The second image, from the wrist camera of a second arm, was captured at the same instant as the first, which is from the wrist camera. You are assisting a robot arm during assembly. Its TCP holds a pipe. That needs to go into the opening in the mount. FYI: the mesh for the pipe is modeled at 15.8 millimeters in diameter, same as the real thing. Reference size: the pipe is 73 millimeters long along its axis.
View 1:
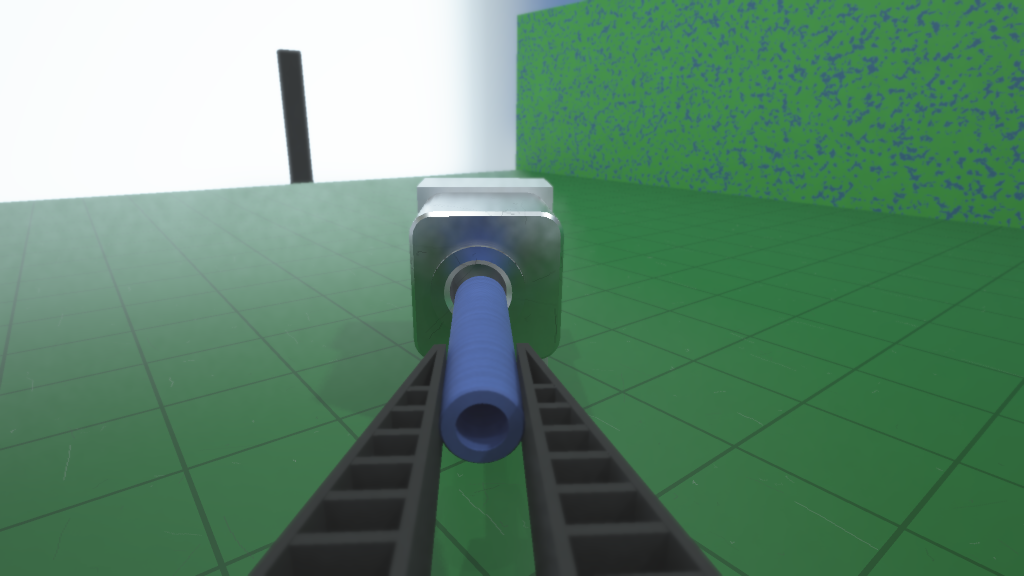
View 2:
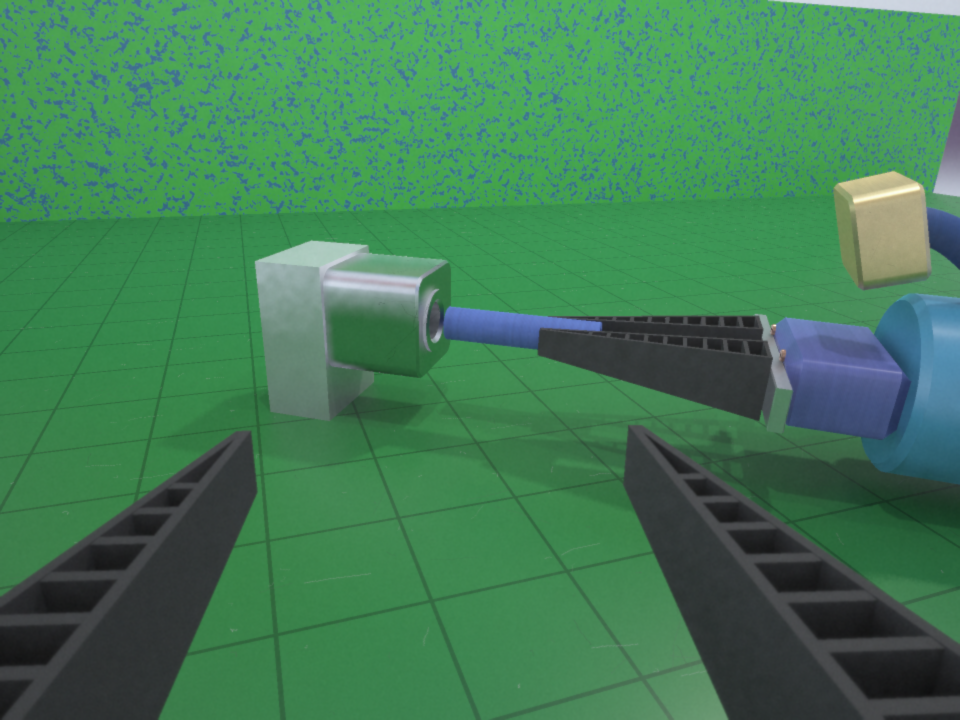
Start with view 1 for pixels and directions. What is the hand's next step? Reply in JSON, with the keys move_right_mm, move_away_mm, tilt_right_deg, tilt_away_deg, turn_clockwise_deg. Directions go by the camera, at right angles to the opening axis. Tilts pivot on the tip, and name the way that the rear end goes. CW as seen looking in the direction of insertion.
{"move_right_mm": -0.7, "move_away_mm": -0.6, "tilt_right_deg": 0, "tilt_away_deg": 0, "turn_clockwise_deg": 0}

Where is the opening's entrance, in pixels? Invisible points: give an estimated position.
[478, 293]

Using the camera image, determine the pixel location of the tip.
[480, 300]

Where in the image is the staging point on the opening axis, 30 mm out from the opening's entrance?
[478, 327]

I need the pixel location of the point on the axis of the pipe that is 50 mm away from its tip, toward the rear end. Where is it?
[481, 372]

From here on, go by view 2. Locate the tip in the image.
[448, 322]

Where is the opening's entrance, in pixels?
[436, 320]

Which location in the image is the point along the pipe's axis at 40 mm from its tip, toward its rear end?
[529, 331]

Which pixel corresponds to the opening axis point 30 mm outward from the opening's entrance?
[496, 327]

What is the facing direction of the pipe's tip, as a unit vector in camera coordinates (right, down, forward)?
[-0.96, -0.12, 0.25]

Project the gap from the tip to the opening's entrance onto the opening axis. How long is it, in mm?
5.8 mm

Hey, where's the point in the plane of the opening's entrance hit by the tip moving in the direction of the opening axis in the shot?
[437, 321]

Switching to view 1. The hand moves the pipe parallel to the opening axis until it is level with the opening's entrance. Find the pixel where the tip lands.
[480, 295]
